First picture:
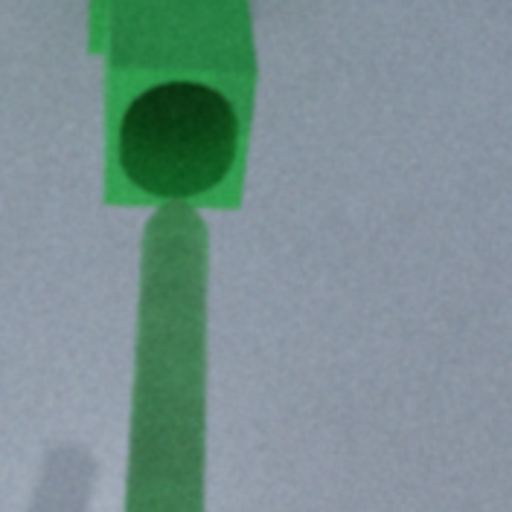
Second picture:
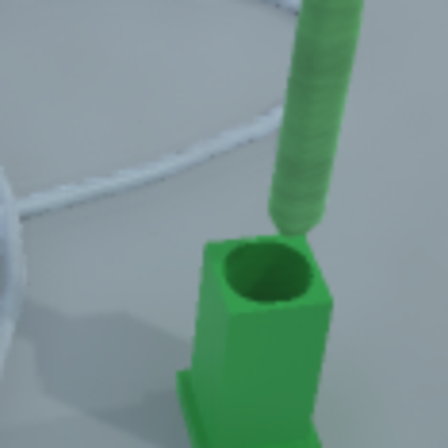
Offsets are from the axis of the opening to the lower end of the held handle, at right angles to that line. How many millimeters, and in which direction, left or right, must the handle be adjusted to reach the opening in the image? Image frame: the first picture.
0.7 mm, right
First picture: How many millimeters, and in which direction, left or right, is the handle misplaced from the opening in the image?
0.7 mm, left
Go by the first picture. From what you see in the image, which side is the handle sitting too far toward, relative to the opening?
The left
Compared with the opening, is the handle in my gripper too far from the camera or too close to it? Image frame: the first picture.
It's too far from the camera.
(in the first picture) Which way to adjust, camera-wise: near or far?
Near.
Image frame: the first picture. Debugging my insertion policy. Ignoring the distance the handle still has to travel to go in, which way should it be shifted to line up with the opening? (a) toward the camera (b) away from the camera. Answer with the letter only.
a
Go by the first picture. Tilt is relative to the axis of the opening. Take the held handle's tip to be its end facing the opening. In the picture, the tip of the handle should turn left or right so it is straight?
left
